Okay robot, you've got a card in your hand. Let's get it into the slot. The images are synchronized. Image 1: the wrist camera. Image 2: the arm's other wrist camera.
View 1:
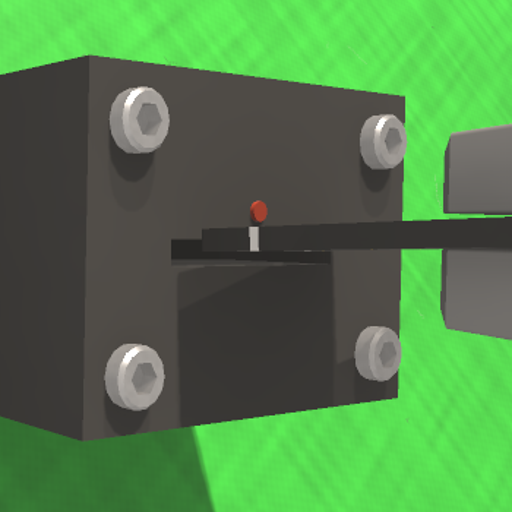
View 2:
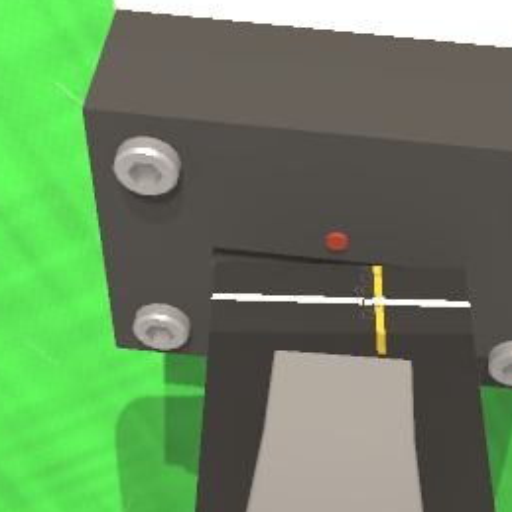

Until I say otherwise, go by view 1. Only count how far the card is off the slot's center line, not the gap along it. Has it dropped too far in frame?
No

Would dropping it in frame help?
Yes

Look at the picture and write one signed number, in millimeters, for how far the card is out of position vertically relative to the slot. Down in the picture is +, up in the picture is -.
-1.2 mm

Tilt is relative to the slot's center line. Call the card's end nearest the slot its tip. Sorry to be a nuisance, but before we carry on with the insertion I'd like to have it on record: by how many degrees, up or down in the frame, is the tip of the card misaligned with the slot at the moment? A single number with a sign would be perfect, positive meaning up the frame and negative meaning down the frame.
-2.9°

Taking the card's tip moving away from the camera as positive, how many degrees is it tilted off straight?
-5.3°

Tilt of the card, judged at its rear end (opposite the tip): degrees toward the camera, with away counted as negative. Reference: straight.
-5.3°
